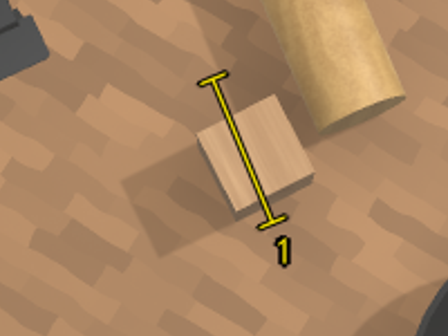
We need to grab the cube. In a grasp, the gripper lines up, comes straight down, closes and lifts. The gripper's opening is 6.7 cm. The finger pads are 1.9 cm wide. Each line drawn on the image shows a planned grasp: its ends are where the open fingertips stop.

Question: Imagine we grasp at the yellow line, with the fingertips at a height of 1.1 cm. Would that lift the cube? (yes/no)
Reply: yes
